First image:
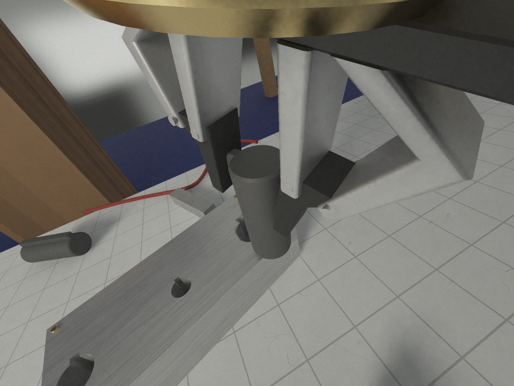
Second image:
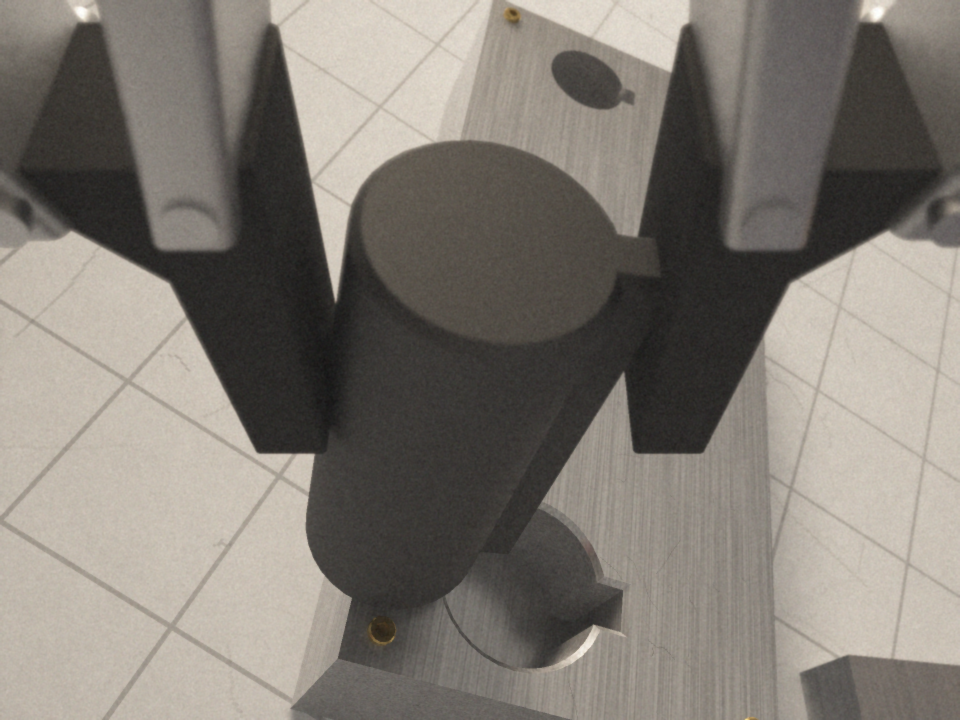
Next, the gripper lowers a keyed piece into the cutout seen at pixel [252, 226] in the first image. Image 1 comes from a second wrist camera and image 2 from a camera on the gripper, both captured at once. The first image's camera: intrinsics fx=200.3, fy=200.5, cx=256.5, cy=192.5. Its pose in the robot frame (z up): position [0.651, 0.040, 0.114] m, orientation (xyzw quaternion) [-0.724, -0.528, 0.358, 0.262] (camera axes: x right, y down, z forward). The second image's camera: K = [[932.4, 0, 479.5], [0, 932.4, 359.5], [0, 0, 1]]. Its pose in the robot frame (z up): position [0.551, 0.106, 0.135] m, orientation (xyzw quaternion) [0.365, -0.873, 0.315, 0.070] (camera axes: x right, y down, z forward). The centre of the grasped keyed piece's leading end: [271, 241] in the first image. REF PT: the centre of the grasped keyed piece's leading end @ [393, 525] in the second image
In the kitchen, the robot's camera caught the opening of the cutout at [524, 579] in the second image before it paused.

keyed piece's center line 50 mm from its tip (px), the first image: [262, 192]
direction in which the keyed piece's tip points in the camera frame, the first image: [0.14, 0.70, 0.70]
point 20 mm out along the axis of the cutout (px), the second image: [577, 538]
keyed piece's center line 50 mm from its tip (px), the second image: [452, 354]
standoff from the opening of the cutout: 2.1 mm
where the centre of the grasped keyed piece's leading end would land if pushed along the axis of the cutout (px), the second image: [390, 530]
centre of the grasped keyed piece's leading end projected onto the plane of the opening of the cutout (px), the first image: [271, 243]

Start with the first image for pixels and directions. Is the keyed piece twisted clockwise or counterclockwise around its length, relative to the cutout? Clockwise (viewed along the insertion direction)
counterclockwise

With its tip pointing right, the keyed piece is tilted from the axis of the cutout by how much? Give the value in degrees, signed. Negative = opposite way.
-4

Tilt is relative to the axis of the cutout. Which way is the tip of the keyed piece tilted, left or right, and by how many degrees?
Left, 4 degrees

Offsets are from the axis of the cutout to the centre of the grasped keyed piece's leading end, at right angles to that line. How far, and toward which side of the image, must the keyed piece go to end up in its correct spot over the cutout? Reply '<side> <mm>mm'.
left 9.4mm

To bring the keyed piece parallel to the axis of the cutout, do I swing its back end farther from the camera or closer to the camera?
farther

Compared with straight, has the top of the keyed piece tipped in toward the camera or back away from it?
It has tipped 8 degrees in toward the camera.

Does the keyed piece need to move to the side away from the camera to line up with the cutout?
Yes

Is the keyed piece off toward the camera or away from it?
toward

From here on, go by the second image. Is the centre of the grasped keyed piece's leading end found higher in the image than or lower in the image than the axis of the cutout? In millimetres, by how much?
higher, 5.4 mm
